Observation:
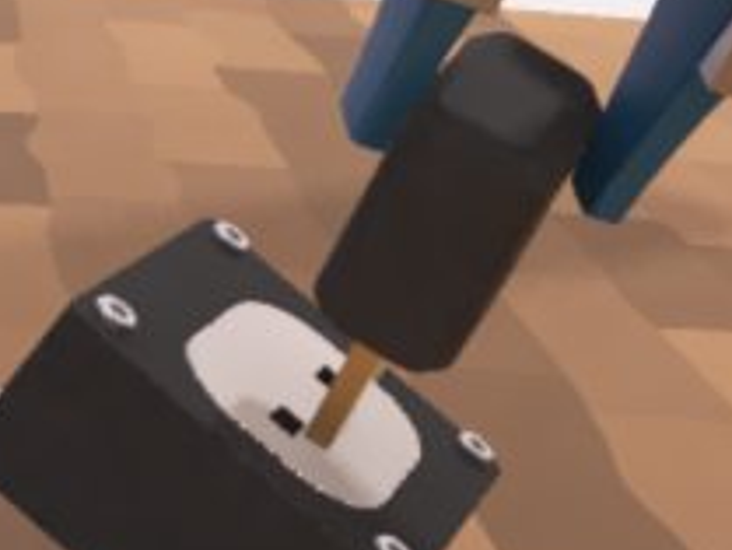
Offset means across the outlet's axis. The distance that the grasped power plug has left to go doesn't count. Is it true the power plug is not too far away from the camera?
Yes

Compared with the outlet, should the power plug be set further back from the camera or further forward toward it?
Further back

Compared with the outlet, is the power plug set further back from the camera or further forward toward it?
Further forward

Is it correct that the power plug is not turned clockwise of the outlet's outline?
Yes

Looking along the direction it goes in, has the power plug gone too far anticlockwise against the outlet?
Yes

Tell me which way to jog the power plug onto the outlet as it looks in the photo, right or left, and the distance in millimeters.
Left, 4.1 millimeters

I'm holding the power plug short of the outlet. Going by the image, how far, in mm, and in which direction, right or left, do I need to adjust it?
4.1 mm, left

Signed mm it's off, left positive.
-4.1 mm

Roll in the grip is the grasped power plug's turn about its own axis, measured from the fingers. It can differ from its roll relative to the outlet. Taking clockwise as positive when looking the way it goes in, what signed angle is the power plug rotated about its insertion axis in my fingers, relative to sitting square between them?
30°

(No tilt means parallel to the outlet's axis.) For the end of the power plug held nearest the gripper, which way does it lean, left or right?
left

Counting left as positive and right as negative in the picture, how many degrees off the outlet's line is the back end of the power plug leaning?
9°

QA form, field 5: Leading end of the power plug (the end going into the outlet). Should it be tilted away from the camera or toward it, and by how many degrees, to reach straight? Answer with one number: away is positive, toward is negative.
-10°
